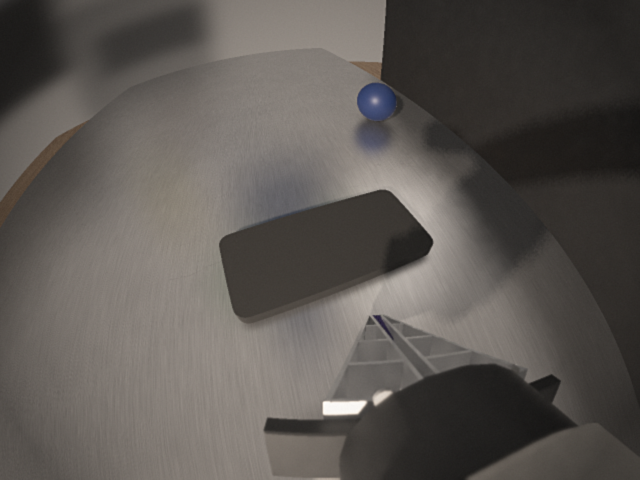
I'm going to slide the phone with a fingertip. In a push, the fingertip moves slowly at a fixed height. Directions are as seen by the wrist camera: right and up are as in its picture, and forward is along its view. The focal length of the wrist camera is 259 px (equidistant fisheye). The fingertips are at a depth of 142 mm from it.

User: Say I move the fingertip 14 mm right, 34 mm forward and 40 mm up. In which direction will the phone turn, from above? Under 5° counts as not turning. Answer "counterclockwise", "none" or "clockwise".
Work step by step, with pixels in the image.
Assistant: The push goes from [375, 321] to [385, 249].
In the image, it goes mostly up.
The center of mass is at [327, 245].
The push's line passes right of the center of mass.
Pushing up, right of the center of mass, turns it counterclockwise.
Answer: counterclockwise
